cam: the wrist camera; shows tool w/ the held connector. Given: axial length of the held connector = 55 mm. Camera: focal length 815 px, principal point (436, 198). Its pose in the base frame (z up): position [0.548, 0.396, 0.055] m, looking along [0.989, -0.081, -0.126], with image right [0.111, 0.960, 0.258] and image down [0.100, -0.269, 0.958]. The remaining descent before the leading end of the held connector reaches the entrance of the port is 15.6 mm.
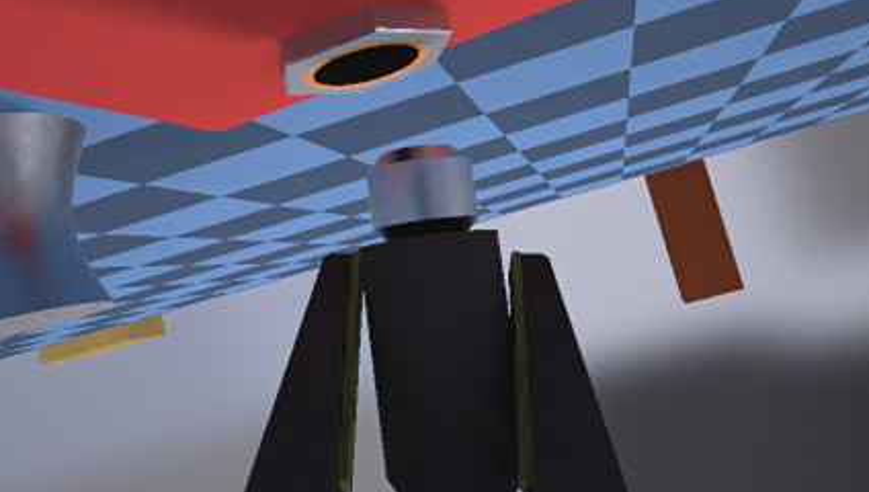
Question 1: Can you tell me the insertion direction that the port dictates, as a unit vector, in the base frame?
[0.00, 0.00, -1.00]
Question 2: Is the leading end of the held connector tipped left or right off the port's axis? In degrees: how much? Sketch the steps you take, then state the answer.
Leading end at (416, 152)
50 mm back along its center line: (459, 476)
If it were straight, that would be at (501, 468)
The difference has a component of 42.7 px left
At about 6.65 px/mm, that's 42.7 / 6.65 = 6.4 mm
Its back end leans asin(6.4 / 50) = 7° that way, so its leading end points right
Answer: 7° right
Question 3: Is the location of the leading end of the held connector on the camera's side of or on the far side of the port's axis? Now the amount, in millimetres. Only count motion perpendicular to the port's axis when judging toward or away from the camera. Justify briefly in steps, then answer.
Leading end at (416, 152), port at (366, 65)
Gap along the axis ≈ 15.6 mm
Pushed straight in, it lands at (391, 60)
Its miss has a component of 0.8 px away from the camera
Scale that way ≈ 1.9 px/mm
Offset = 0.8 / 1.9 = 0.4 mm
Answer: 0.4 mm to the far side
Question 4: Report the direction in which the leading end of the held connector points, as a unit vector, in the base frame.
[0.00, 0.13, -0.99]
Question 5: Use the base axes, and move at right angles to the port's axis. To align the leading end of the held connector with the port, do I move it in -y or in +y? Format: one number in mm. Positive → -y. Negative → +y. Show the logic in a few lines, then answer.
Move right ≈ -4.1 mm, along [0.11, 0.99, 0.00]
Move away from the camera ≈ -0.4 mm, along [0.99, -0.11, 0.00]
y: -4.1 × 0.99 + -0.4 × -0.11 = -4.0 mm
Answer: 4.0
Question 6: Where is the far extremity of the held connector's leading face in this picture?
(417, 158)
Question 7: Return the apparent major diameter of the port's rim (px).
109
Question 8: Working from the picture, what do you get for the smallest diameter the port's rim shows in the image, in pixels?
33
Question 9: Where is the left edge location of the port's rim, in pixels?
(313, 79)
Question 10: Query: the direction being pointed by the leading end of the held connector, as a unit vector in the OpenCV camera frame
[-0.13, -0.98, 0.12]
